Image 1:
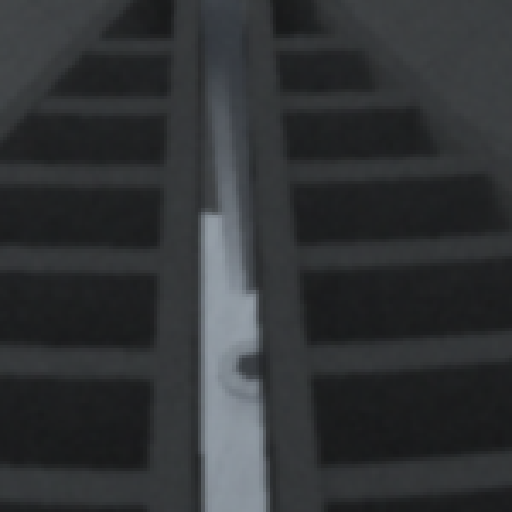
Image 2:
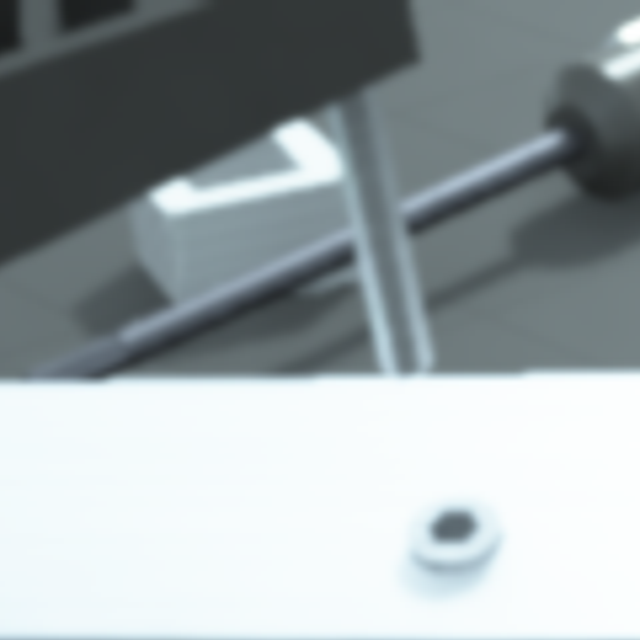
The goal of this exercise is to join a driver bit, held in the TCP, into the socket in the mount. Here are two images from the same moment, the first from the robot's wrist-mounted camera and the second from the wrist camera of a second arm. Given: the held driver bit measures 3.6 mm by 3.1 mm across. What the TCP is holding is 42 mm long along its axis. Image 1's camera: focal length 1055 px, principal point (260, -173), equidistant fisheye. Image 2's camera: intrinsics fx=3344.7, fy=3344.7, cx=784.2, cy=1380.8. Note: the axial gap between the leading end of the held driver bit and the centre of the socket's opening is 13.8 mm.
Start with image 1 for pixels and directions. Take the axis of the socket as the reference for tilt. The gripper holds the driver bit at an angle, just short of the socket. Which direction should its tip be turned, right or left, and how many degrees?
Left, 3 degrees
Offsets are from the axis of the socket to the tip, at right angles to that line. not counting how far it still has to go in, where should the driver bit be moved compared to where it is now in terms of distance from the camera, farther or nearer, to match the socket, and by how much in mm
farther, 0.8 mm
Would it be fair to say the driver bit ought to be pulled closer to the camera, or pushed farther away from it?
pushed
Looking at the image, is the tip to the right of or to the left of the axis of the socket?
Left
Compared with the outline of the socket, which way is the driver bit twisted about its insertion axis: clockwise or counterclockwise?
It's twisted counterclockwise.
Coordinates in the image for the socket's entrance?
(254, 366)
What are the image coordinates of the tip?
(245, 283)
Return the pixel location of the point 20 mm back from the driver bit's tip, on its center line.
(230, 118)
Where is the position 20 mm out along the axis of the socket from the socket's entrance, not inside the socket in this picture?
(253, 231)
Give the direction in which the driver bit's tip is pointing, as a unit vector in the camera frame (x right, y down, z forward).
[0.05, 0.92, 0.38]
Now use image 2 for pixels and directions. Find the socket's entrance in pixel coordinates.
(453, 527)
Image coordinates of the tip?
(408, 368)
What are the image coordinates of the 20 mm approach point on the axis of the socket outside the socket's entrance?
(403, 300)
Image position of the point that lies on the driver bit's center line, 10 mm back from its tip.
(382, 243)
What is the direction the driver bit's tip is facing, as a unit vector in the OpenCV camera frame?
[0.09, 0.62, 0.78]
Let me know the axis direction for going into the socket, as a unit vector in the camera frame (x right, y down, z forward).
[0.09, 0.58, 0.81]
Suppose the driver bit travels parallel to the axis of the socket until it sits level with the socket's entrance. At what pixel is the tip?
(442, 521)
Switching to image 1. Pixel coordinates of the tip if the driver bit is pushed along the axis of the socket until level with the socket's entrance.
(245, 372)
